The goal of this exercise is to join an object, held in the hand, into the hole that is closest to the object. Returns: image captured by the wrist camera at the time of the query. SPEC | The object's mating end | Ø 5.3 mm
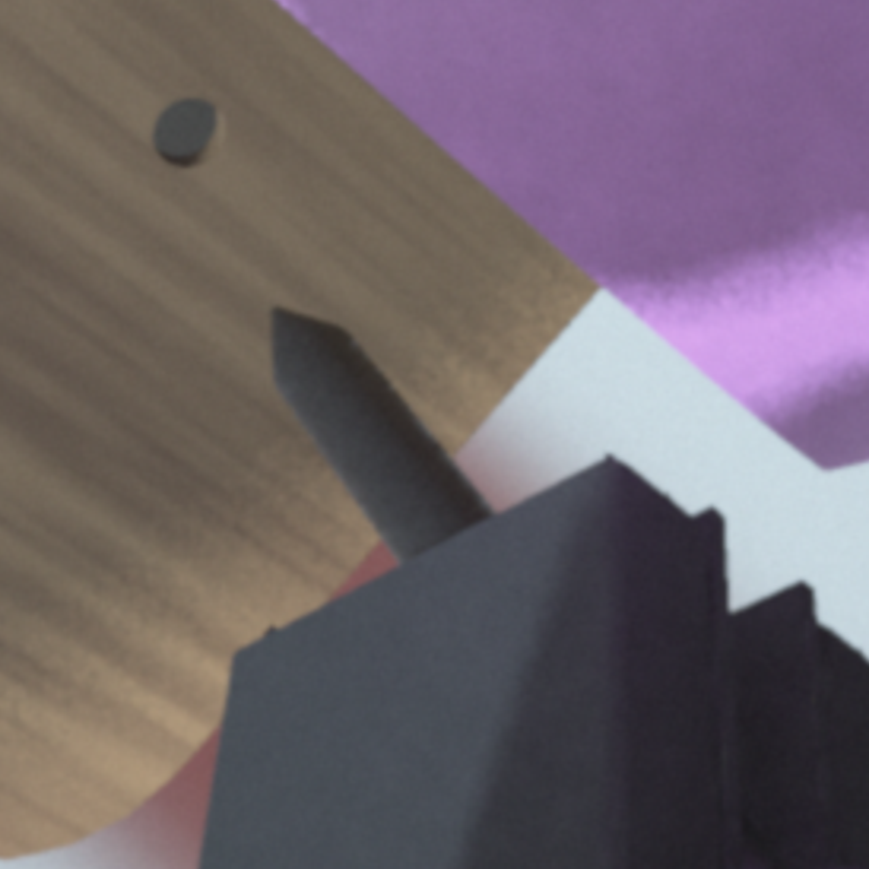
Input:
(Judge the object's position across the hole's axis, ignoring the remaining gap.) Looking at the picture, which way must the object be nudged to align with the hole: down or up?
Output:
Down
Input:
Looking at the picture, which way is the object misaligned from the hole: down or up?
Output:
Up
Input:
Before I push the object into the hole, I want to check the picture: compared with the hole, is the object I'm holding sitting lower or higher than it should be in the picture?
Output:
higher
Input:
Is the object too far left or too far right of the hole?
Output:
left
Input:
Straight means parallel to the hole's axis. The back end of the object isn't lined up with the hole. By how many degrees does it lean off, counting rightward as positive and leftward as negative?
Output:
+2°
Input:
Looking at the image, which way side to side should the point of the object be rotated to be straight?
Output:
Right
